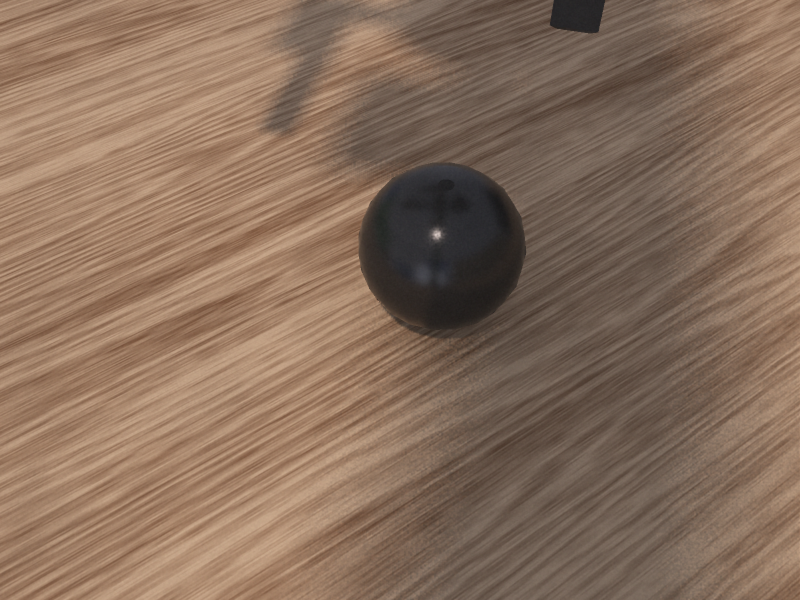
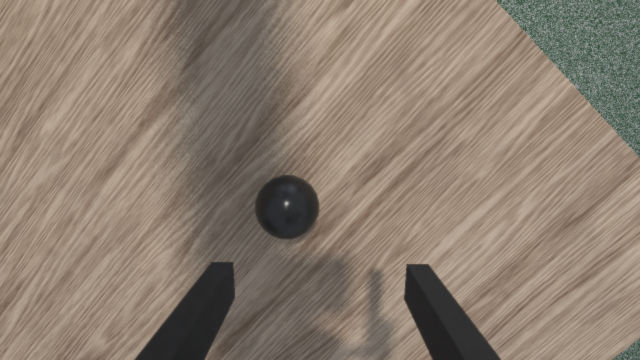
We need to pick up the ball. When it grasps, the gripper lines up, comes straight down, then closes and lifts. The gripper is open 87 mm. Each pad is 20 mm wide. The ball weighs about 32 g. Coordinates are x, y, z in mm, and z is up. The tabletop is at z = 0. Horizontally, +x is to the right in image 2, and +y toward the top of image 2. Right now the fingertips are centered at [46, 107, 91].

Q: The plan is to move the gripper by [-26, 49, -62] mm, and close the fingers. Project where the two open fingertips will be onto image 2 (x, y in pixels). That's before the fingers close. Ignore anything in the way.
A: [219, 166] and [344, 167]

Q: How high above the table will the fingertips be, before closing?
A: 28 mm

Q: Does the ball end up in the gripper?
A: No
